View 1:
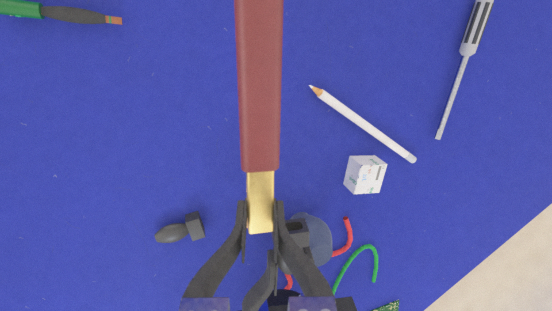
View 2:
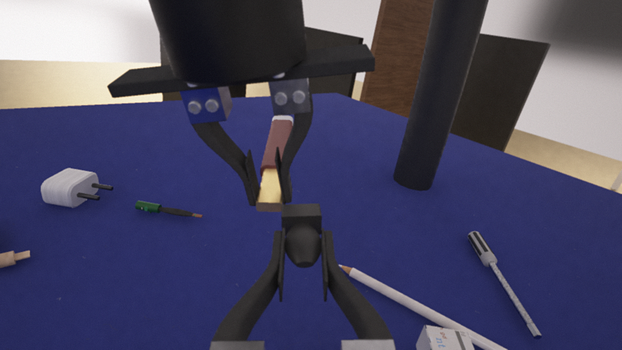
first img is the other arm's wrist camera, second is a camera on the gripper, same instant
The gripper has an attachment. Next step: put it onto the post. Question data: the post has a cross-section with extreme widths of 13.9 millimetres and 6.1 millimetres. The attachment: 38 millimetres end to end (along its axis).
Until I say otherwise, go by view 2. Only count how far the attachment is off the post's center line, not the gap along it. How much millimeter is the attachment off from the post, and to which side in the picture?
17.2 mm to the right
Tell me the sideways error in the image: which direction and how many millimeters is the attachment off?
Right, 17.2 mm
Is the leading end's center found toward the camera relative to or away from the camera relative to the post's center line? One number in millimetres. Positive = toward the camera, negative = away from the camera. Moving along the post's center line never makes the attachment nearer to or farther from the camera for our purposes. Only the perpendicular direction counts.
-0.9
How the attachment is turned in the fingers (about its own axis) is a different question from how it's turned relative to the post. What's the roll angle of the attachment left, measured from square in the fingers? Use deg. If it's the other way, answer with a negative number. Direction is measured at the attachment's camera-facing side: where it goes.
0.0
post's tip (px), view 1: (260, 229)
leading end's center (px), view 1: (289, 226)
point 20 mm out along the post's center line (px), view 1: (260, 255)
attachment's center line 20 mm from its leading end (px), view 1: (290, 251)
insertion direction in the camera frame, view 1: [0.02, -0.89, -0.46]
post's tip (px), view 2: (269, 207)
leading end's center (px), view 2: (300, 213)
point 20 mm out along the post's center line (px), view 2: (265, 230)
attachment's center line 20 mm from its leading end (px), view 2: (302, 237)
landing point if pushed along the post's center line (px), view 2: (300, 210)
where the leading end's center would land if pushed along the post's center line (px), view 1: (290, 223)
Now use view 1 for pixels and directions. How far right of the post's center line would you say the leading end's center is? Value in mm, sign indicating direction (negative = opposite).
16.5
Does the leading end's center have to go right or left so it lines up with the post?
left
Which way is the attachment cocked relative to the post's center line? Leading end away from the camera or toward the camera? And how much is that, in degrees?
1.9° toward
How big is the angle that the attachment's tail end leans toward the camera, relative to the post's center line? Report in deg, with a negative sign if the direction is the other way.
-1.9
